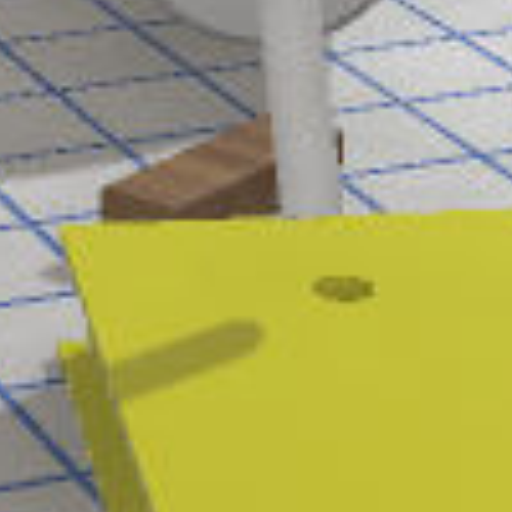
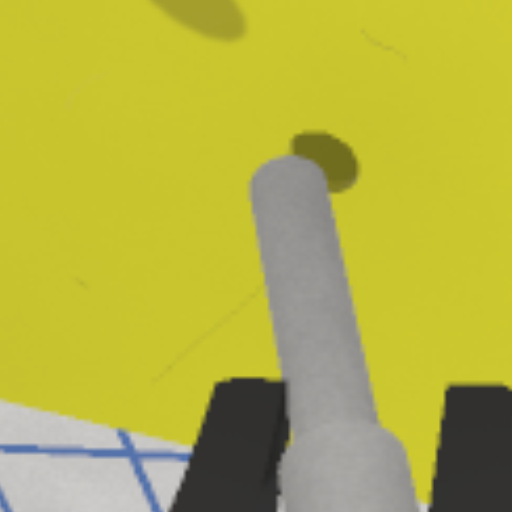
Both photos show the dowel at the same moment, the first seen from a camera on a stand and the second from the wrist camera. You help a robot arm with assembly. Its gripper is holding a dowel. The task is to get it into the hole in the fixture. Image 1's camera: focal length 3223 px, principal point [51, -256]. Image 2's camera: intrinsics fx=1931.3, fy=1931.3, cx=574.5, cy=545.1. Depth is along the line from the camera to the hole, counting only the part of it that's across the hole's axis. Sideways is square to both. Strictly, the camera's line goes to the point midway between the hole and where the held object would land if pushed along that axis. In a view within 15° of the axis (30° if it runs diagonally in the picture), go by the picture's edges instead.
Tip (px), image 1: [313, 217]
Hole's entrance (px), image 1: [343, 288]
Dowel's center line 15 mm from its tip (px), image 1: [298, 86]
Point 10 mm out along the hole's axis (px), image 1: [346, 207]
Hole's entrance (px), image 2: [322, 162]
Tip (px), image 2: [288, 187]
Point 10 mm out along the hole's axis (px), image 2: [291, 227]
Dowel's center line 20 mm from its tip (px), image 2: [316, 330]
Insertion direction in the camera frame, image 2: [0.21, -0.73, 0.65]
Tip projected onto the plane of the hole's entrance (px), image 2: [317, 128]
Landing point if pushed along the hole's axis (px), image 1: [310, 291]

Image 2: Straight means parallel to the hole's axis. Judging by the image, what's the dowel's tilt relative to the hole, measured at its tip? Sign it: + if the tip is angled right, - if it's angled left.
-21.6°

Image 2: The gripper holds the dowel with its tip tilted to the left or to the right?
The tip is tilted to the left.

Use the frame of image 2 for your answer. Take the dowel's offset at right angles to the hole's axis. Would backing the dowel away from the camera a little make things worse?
No

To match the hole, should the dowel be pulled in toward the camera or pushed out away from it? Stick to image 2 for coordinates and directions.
Pushed out

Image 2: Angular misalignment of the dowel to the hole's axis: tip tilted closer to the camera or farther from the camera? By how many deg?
11.8° farther

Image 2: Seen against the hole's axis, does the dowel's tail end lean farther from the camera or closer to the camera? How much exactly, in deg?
11.8° closer

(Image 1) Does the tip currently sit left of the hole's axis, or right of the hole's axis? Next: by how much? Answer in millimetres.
3.7 mm left

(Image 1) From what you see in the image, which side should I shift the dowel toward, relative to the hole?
The right
